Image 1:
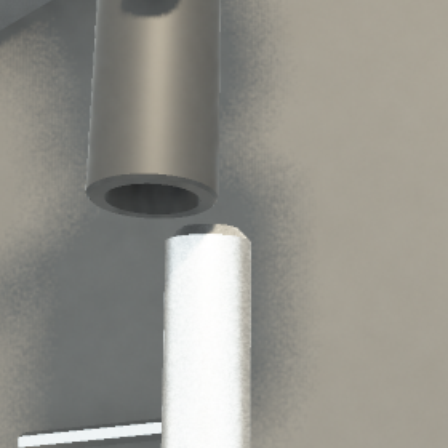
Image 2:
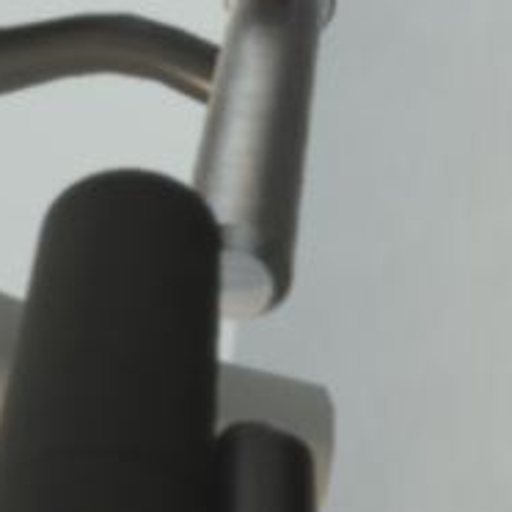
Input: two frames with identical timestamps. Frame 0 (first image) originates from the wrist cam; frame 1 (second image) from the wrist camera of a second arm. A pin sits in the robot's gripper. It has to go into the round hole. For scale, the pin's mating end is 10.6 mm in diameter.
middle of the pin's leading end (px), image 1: [208, 229]
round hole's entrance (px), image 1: [152, 199]
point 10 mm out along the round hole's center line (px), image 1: [149, 283]
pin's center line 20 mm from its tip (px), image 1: [206, 391]
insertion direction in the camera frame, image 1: [-0.02, -0.96, 0.28]
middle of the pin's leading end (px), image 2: [229, 285]
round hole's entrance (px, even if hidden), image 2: [131, 241]
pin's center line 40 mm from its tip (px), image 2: [271, 44]
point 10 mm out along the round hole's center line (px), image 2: [140, 169]
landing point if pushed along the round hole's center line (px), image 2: [229, 294]
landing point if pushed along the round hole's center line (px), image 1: [208, 220]
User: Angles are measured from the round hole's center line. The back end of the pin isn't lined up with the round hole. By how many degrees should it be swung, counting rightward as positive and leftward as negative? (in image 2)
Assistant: -5.6°
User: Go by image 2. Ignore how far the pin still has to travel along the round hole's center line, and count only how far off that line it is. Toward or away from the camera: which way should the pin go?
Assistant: Toward the camera
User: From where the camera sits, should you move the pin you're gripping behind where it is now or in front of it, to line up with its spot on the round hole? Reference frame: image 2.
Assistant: In front
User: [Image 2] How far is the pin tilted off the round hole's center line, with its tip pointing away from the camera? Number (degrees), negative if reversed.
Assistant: 0.8
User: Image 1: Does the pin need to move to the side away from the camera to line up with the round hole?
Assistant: No
